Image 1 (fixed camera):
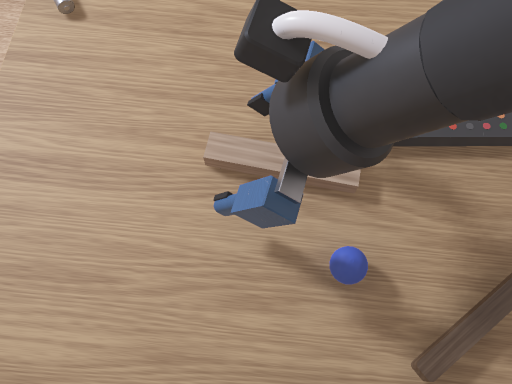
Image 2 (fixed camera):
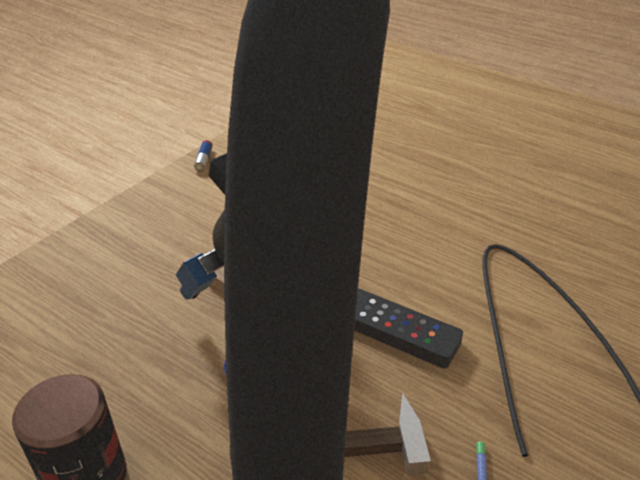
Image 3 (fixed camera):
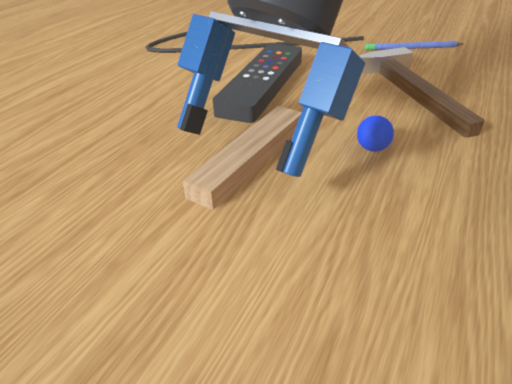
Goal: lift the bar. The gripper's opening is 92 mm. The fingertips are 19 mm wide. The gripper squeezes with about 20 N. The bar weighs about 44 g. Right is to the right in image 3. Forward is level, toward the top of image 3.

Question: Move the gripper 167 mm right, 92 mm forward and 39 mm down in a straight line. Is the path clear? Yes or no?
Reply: No
